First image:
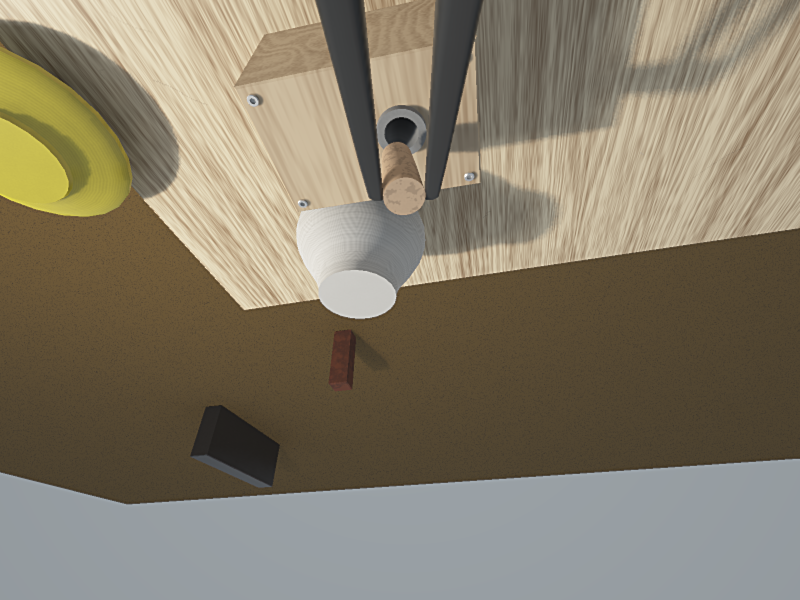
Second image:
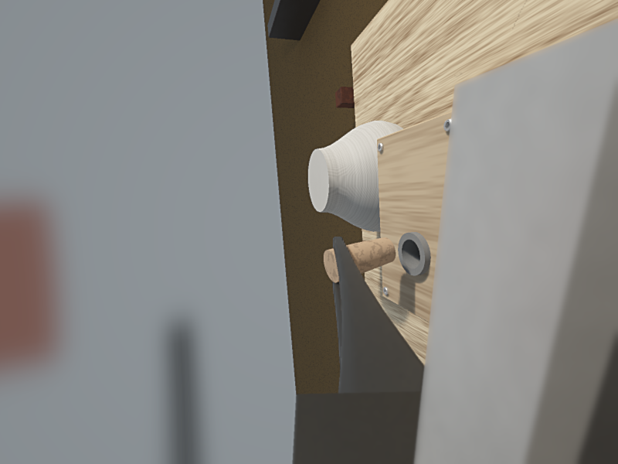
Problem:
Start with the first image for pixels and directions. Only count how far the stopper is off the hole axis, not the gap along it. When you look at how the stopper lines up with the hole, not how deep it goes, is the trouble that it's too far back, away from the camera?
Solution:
Yes
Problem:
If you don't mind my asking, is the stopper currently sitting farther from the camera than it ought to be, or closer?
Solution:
farther
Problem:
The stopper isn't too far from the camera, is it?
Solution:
Yes, it is.
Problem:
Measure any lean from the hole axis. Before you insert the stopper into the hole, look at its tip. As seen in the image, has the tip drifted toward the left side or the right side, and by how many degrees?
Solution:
The left side, 5.1 degrees
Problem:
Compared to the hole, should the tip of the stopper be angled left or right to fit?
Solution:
Right.
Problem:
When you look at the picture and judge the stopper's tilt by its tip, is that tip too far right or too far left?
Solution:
The tip is too far left.
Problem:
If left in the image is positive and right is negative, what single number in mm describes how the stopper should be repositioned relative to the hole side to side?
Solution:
-2.0 mm
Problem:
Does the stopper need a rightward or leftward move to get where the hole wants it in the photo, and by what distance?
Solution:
Rightward, 2.0 mm
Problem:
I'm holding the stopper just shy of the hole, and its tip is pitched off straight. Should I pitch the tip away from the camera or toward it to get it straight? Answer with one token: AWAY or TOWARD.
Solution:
TOWARD
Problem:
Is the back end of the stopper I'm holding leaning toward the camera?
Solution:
Yes.
